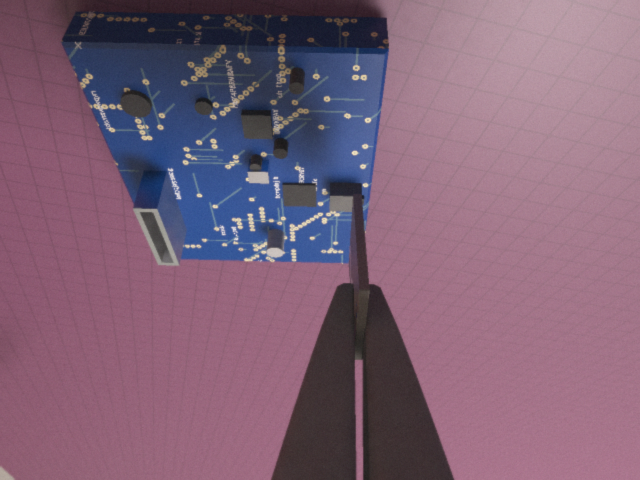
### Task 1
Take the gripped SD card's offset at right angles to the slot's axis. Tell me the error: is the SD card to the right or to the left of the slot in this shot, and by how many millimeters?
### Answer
To the right, 53 millimeters
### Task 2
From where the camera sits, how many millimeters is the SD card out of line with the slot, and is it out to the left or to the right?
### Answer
53 mm, to the right
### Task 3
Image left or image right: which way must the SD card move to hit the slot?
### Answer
Image left
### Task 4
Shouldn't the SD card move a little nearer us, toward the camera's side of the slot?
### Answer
No
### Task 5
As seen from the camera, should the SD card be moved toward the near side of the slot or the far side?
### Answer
far
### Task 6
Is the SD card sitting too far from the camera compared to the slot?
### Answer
No
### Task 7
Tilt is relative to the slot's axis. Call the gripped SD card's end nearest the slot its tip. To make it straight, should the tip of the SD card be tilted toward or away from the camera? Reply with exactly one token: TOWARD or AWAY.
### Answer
TOWARD
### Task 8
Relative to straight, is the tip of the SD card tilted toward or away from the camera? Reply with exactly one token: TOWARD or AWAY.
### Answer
AWAY
